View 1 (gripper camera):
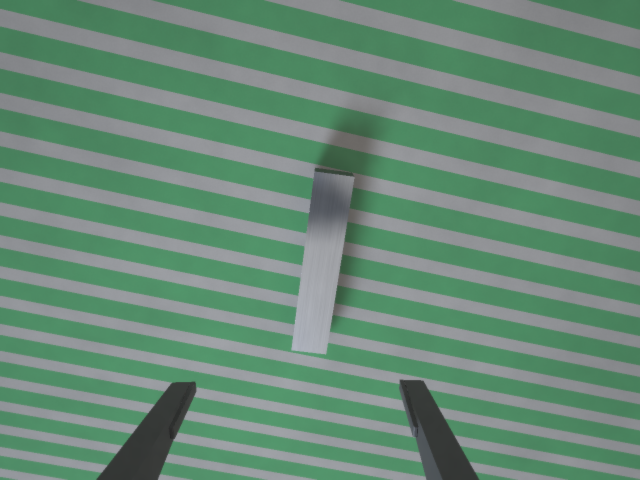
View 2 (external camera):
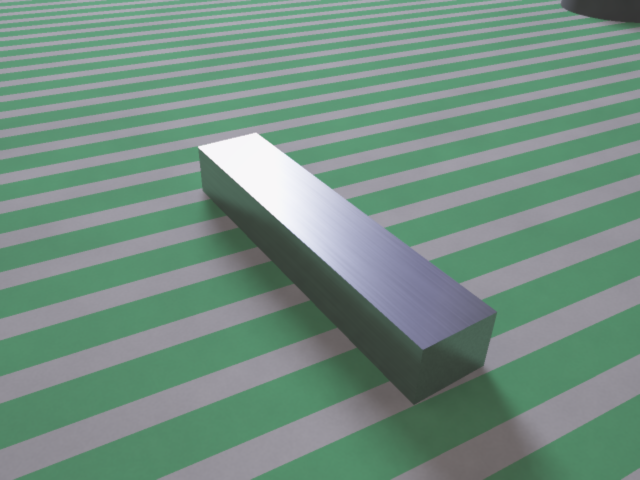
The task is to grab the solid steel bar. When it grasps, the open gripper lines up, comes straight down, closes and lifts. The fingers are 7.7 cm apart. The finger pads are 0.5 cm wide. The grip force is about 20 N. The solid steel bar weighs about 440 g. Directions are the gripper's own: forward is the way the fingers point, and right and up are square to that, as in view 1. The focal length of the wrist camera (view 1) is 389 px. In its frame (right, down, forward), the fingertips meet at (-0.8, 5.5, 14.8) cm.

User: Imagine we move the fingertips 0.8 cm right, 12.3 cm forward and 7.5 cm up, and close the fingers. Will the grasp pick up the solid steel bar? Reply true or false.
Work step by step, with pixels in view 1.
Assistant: Open fingertips: (257, 154) and (380, 153)
Their height above the table: 0.6 cm
Way in: clear.
Between the pads: nothing. They close 0.7 cm to the side of it.
Answer: false

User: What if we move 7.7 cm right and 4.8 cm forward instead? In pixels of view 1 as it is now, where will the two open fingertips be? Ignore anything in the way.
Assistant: (379, 320) and (535, 319)

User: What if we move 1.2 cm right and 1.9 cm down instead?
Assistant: (232, 425) and (428, 423)

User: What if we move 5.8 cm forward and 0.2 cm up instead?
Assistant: (229, 308) and (378, 307)

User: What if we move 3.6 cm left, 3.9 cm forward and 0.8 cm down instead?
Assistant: (148, 346) and (307, 344)
